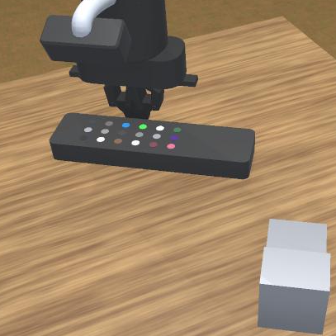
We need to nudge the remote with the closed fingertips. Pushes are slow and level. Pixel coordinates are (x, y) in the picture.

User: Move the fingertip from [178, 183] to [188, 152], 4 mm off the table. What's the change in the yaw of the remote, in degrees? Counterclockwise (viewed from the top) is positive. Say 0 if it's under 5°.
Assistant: 19
